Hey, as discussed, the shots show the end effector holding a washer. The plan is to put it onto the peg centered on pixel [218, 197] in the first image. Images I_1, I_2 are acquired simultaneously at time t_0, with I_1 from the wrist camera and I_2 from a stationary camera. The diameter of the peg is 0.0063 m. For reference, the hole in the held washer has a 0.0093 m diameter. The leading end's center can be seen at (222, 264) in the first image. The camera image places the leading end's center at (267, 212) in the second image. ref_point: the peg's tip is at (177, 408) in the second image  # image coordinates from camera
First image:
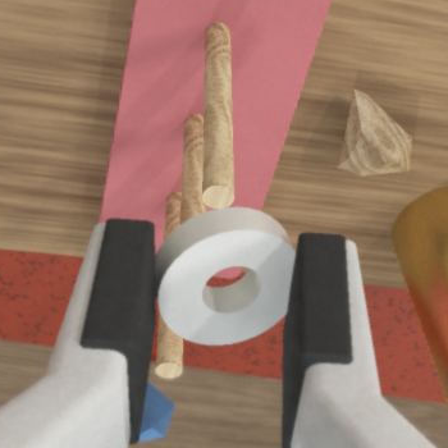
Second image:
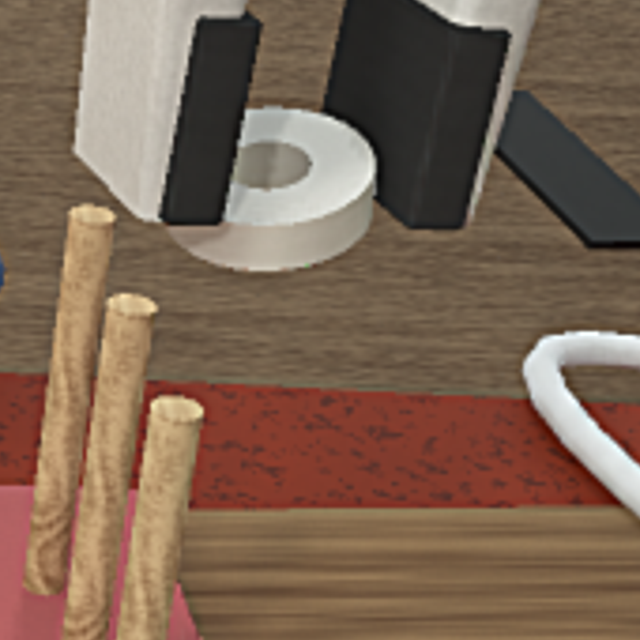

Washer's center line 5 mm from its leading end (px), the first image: (230, 284)
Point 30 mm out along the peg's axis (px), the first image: (218, 314)
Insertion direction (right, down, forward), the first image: [-0.07, -0.67, 0.74]
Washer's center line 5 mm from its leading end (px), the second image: (267, 174)
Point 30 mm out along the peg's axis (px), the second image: (212, 179)
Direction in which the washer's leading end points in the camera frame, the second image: [0.13, 0.75, 0.65]
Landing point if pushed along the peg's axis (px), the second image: (224, 469)
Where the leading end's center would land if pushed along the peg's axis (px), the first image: (221, 137)

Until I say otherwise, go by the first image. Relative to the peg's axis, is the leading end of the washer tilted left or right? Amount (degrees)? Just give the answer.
Left, 13°

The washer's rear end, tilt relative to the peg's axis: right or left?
Right

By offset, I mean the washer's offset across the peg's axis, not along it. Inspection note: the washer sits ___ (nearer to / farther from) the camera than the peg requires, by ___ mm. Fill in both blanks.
Nearer to, 15.2 mm

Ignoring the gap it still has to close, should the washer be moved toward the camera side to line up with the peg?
No

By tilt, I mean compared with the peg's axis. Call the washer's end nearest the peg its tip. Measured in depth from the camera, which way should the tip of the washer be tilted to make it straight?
Toward the camera

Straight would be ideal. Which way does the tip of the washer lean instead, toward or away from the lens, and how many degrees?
Away from the lens, 8°

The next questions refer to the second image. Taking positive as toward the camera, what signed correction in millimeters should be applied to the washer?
-13.7 mm
